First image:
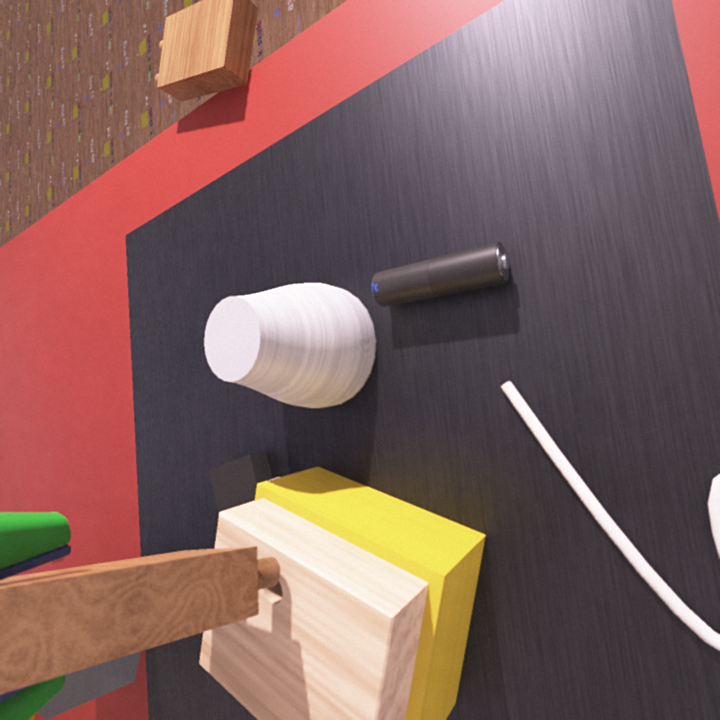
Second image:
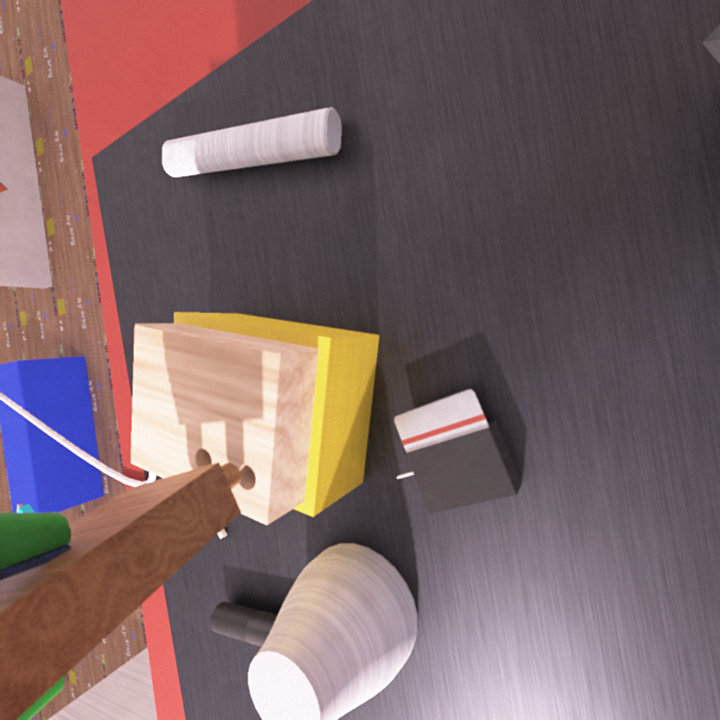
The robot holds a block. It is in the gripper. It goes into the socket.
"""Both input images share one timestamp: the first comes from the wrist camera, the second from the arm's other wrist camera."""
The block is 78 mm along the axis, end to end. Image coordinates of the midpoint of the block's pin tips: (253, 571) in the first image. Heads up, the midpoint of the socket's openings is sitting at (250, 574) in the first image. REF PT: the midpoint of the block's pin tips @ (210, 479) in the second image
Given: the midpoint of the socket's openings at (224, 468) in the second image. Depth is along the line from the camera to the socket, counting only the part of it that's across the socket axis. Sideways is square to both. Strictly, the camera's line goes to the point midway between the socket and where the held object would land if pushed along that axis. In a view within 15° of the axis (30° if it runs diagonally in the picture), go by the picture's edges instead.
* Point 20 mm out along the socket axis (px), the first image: (196, 602)
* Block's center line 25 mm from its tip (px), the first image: (175, 587)
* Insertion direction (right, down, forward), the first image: [0.56, 0.03, 0.83]
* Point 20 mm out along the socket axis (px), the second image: (172, 489)
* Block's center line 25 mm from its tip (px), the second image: (151, 522)
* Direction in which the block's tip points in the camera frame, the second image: [0.35, -0.23, 0.91]
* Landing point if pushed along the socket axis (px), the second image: (216, 476)
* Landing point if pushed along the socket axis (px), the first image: (259, 567)

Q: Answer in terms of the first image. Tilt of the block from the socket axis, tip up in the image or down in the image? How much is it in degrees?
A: 12 degrees down

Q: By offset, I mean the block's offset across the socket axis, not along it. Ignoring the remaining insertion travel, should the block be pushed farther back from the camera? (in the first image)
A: Yes.

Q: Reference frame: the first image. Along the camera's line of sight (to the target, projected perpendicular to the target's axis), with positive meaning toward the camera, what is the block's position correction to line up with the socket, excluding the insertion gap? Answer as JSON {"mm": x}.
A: {"mm": -5.2}

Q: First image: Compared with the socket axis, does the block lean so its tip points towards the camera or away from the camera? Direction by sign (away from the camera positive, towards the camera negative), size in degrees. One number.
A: -2

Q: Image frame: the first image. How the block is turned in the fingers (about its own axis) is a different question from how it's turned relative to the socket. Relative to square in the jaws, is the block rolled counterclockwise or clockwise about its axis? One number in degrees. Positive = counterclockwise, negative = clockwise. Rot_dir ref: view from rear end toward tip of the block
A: 25

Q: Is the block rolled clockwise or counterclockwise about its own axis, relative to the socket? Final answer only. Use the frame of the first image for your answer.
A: Counterclockwise
